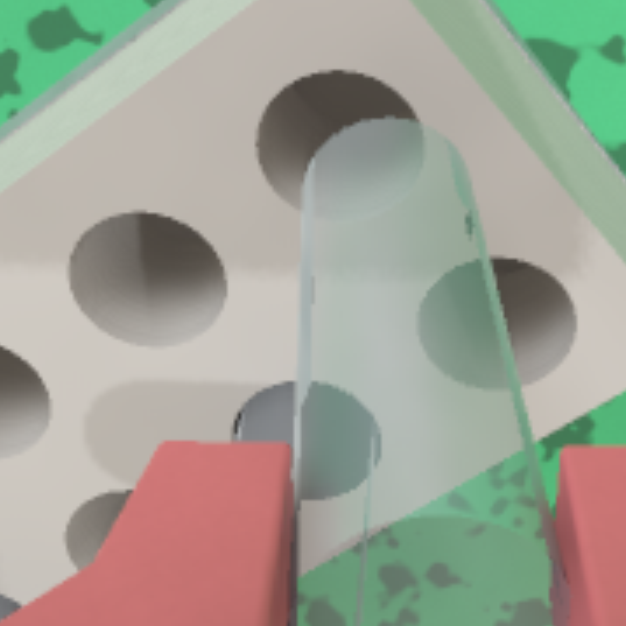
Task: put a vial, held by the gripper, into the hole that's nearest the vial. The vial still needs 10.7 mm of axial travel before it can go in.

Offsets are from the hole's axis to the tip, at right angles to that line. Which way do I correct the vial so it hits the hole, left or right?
left
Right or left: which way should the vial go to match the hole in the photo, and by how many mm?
Left, 6 mm
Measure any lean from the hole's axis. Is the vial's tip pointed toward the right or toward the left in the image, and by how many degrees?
Toward the left, 5°
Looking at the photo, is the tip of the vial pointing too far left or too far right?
It's pointing too far left.
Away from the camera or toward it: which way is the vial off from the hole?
toward
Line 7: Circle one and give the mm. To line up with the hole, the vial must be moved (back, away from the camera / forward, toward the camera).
Back, away from the camera, 1 mm
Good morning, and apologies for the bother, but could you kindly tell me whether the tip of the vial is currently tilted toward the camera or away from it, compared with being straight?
Away
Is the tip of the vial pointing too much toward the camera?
No
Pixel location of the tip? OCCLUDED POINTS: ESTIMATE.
[386, 190]
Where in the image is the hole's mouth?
[340, 148]
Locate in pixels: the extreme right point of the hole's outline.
[424, 160]
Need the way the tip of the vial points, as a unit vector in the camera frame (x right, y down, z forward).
[-0.05, -0.39, 0.92]
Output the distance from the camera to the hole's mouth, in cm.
14.0 cm
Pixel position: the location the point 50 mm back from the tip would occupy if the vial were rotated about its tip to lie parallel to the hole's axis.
[351, 543]
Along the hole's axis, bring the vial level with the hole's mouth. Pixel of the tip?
[391, 144]
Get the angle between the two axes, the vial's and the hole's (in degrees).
6°
